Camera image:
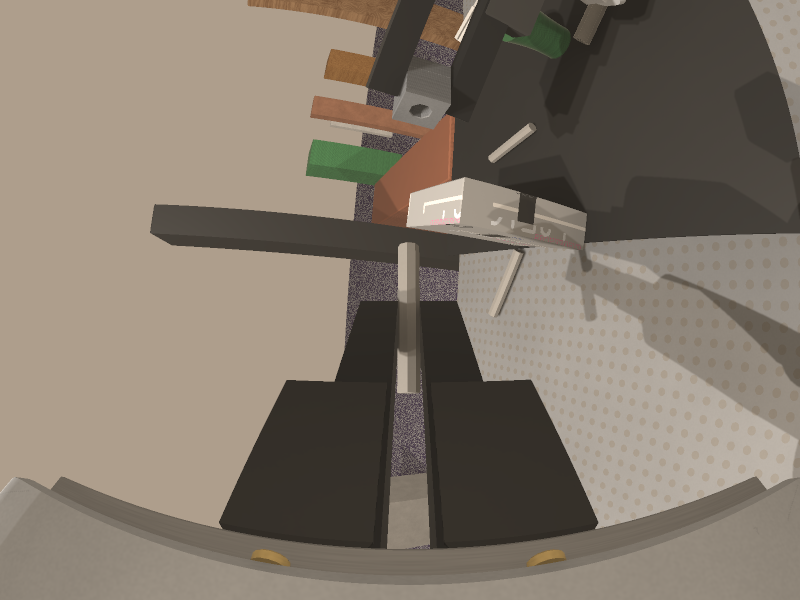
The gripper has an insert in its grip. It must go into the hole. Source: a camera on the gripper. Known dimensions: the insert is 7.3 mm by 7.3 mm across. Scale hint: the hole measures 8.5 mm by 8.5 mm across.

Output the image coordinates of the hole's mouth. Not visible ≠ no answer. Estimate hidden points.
[420, 111]

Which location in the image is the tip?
[408, 246]

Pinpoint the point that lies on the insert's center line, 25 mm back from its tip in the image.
[408, 310]

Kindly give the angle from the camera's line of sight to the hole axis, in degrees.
49

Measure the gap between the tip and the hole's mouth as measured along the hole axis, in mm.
59.9

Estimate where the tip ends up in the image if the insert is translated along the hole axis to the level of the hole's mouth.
[416, 120]

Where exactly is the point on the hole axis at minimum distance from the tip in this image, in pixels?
[413, 240]

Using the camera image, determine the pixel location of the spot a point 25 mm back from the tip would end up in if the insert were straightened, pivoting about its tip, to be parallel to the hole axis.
[404, 312]

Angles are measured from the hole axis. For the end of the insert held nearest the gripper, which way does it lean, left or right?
right

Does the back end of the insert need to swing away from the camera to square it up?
Yes

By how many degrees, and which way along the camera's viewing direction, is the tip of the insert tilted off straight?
6° away from the camera

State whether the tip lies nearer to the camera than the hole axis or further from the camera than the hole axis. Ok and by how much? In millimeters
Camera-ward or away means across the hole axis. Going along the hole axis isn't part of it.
6.6 mm further

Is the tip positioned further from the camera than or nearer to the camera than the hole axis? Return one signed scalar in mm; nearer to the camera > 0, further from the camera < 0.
-6.6
